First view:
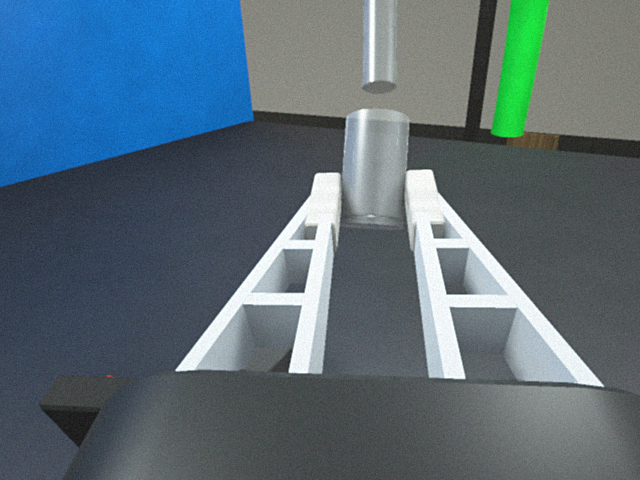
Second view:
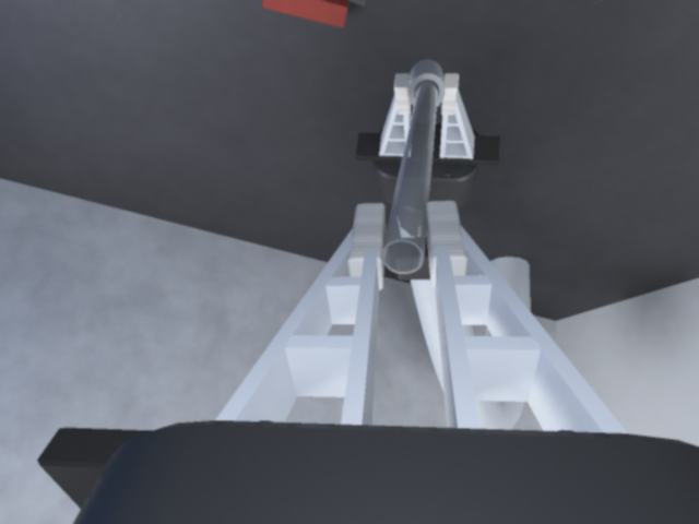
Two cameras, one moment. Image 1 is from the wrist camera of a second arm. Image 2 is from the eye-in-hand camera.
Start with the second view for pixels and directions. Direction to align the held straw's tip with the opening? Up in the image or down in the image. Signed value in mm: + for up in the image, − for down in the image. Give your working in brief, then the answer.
Tip at (426, 94), opening at (426, 92)
Gap along the axis ≈ 11.2 mm
Pushed straight in, it lands at (426, 88)
Its miss has a component of 4.3 px up in the image
Scale that way ≈ 1.95 px/mm
Offset = 4.3 / 1.95 = 2.2 mm
So: -2.2
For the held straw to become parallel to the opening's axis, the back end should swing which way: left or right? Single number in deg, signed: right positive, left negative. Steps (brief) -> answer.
Tip at (426, 94)
50 mm back along its center line: (421, 127)
If it were straight, that would be at (428, 127)
The difference has a component of 6.3 px left
At about 2.4 px/mm, that's 6.3 / 2.4 = 2.6 mm
Its back end leans asin(2.6 / 50) = 3° that way, so its tip points right
So: 3
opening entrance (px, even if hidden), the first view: (377, 119)
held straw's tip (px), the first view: (379, 87)
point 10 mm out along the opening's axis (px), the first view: (379, 88)
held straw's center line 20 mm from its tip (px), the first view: (380, 26)
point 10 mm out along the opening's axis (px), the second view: (426, 98)
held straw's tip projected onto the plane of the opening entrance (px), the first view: (377, 122)
